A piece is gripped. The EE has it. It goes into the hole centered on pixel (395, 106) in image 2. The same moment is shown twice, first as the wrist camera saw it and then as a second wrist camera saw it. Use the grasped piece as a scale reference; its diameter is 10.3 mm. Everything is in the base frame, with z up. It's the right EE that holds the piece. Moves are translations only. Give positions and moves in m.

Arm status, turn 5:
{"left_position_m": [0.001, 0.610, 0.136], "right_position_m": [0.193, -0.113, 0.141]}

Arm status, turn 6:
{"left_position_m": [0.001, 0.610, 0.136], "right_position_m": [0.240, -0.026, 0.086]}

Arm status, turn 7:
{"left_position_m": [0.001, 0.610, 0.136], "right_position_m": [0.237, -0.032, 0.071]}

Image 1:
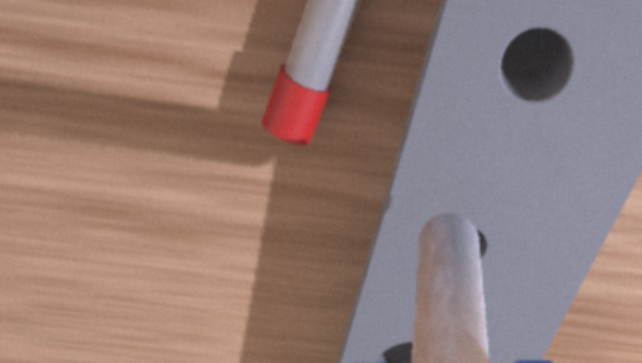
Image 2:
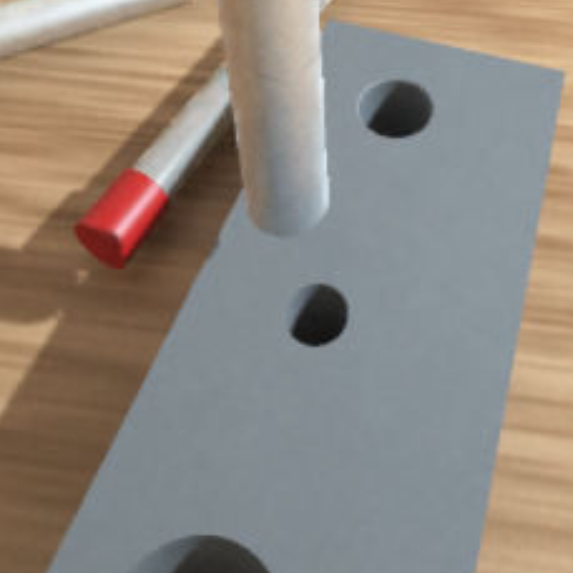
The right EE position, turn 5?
[0.193, -0.113, 0.141]
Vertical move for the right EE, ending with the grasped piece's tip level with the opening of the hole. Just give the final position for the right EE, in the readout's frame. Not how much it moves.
[0.237, -0.032, 0.060]
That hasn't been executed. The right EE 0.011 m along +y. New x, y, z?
[0.237, -0.021, 0.071]
